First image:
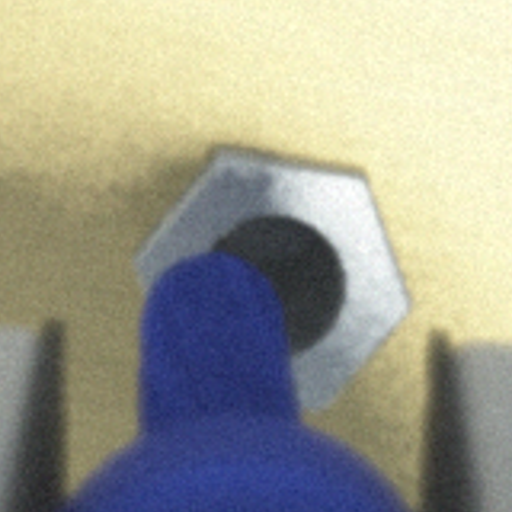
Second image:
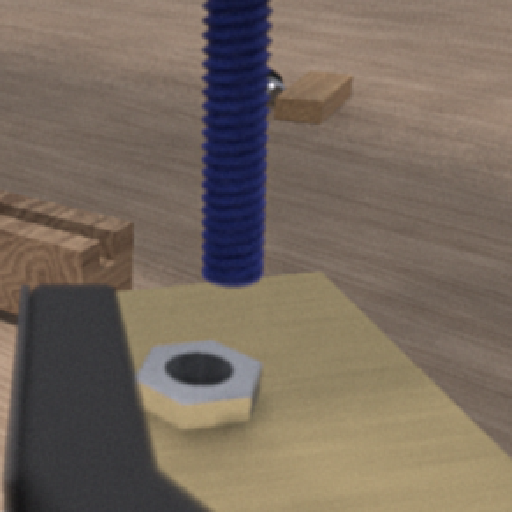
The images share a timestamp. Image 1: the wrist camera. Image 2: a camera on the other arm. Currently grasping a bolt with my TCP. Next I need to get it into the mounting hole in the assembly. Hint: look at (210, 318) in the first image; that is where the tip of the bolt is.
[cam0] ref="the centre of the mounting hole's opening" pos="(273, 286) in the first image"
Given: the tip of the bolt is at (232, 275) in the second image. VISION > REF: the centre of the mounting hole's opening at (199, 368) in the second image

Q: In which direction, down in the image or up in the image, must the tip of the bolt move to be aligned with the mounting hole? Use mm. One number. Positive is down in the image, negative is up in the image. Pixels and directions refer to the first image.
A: 0.8
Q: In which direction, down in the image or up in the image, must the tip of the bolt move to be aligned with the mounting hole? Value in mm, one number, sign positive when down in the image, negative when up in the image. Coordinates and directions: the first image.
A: 0.8
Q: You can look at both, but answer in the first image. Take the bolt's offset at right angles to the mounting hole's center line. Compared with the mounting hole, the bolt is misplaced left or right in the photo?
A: Left
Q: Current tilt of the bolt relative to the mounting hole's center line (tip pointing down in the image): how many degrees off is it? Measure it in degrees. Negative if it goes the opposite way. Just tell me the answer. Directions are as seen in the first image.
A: -1.1
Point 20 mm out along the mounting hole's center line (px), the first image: (274, 359)
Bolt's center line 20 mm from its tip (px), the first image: (218, 411)
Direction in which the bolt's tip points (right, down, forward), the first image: [-0.01, -0.30, 0.95]
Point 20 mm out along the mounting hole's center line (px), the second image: (206, 226)
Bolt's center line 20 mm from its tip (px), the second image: (235, 119)
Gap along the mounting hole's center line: 13.2 mm
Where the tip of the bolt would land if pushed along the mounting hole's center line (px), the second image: (226, 366)
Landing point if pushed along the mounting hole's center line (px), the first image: (214, 274)
